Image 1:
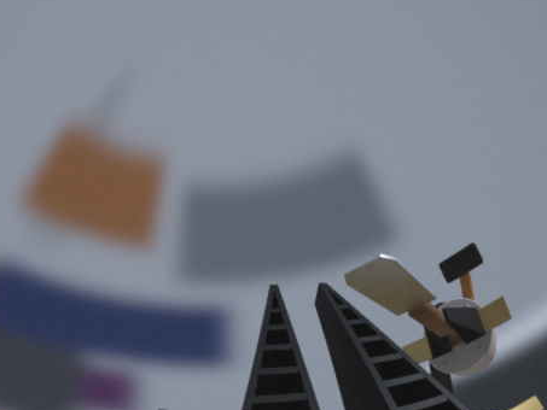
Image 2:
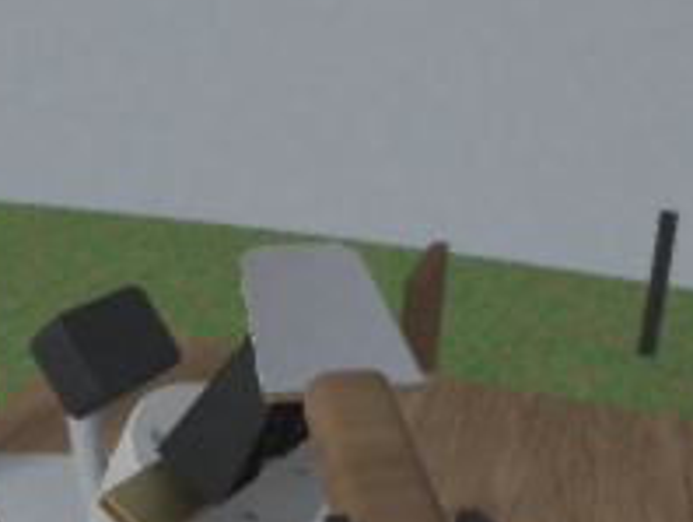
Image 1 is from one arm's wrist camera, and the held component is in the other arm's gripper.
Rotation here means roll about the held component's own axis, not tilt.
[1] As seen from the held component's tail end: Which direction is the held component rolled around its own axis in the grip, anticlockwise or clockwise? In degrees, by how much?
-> Anticlockwise, 4°
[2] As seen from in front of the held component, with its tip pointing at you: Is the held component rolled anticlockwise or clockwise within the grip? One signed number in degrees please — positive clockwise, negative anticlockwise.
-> +4
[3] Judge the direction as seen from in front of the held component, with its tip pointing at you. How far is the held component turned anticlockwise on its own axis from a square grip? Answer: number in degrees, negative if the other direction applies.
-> -4
